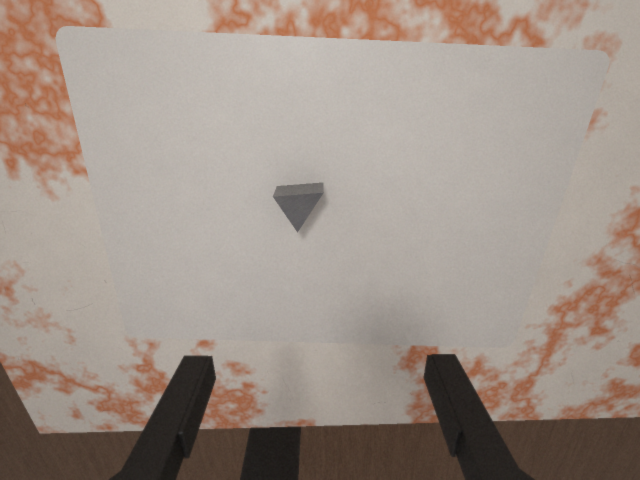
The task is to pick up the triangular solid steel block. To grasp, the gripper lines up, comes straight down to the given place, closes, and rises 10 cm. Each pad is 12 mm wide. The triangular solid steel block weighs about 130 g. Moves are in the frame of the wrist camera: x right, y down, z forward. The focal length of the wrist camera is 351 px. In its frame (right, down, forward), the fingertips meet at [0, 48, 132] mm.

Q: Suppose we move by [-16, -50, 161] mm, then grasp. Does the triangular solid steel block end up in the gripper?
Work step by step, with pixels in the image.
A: Open fingertips: [252, 236] and [347, 236]
Their height above the table: 11 mm
Way in: clear.
Between the pads: nothing. They close 5 mm to the side of it.
Answer: No.

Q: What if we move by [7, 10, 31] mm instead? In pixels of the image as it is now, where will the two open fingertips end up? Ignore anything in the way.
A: [250, 364] and [420, 364]
